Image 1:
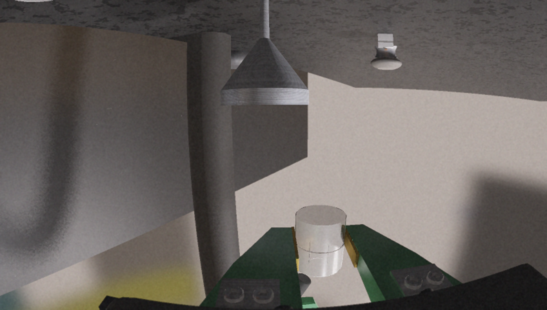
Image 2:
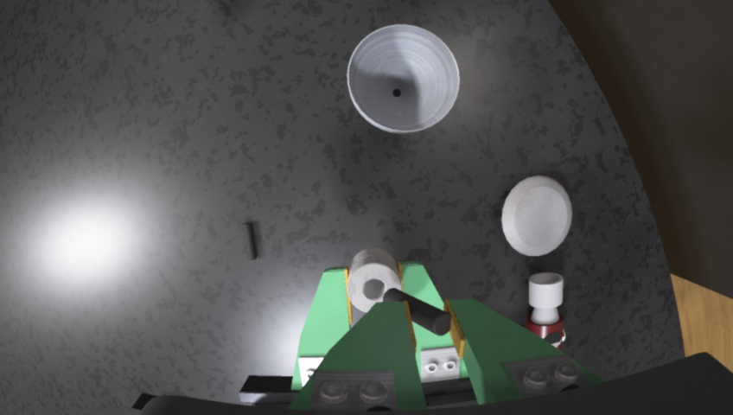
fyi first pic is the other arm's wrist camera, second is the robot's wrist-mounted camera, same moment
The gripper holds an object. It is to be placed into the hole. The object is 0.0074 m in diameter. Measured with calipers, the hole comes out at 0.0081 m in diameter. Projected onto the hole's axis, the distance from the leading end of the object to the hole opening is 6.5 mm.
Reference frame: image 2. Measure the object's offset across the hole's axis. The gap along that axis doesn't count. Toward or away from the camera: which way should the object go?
Toward the camera

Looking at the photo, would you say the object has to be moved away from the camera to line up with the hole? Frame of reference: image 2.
No

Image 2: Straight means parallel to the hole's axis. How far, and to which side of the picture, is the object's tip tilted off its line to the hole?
27° to the left
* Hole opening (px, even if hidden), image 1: [317, 263]
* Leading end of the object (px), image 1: [304, 278]
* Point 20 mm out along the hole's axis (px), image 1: [315, 298]
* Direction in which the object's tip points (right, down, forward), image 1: [0.45, -0.88, -0.18]
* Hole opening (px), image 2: [374, 289]
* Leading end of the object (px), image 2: [391, 297]
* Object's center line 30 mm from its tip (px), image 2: [443, 324]
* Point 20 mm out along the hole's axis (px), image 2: [376, 310]
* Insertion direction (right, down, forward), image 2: [0.00, -0.13, 0.99]
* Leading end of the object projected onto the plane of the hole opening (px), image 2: [390, 291]
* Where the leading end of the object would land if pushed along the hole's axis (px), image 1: [305, 265]

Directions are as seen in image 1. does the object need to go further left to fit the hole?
no

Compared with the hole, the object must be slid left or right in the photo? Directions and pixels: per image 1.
Right
